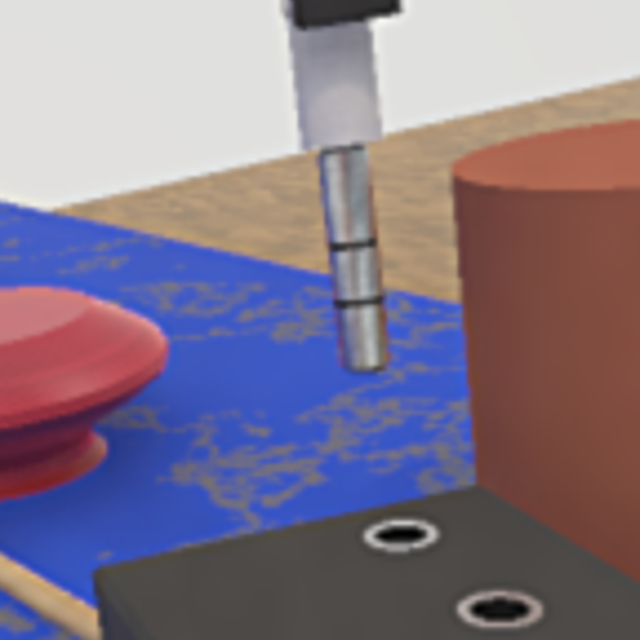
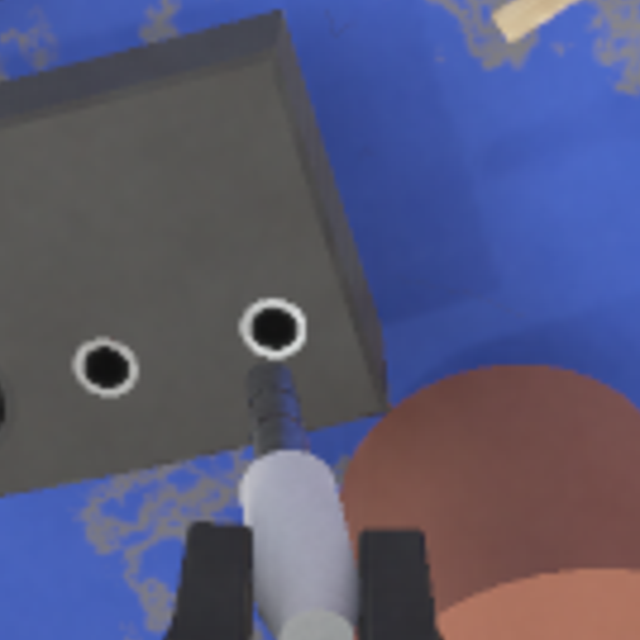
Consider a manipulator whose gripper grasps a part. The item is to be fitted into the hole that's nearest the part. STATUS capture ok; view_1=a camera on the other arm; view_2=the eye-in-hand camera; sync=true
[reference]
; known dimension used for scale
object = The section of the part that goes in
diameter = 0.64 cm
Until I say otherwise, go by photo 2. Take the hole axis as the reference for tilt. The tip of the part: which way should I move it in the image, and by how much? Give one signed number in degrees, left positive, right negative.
-5.8°
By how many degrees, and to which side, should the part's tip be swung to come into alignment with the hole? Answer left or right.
5.8 degrees, right
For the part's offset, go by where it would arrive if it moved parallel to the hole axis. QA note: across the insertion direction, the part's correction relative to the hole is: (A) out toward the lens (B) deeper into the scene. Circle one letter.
B
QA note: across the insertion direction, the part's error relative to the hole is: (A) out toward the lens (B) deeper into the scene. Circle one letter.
A
